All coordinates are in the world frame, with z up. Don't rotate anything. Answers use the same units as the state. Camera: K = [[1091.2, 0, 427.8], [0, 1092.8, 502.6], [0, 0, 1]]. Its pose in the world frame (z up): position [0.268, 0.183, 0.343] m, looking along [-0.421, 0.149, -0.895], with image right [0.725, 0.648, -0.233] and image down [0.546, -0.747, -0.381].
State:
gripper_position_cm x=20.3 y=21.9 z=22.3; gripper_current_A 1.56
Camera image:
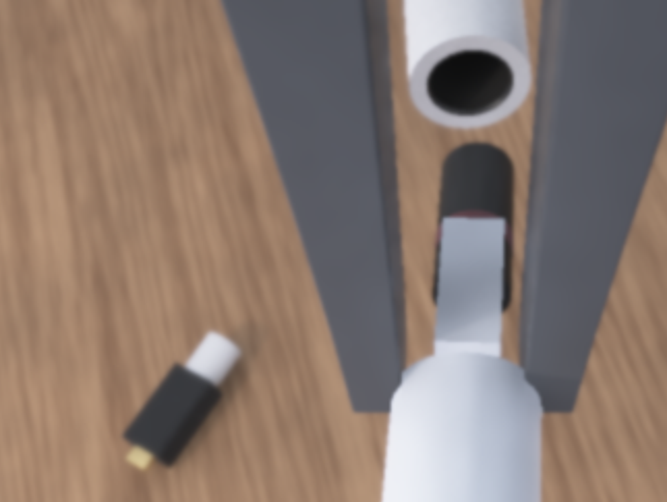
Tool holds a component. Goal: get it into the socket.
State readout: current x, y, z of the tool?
x=20.3 y=21.9 z=22.3

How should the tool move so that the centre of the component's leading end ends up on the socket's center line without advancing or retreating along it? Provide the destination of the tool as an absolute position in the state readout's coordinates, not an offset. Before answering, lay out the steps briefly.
Now at x=20.3 y=21.9 z=22.3
Move by x=0.0 y=0.0 z=-0.2
x: 20.3 + 0.0 = 20.3
y: 21.9 + 0.0 = 21.9
z: 22.3 - 0.2 = 22.1
So: x=20.3 y=21.9 z=22.1
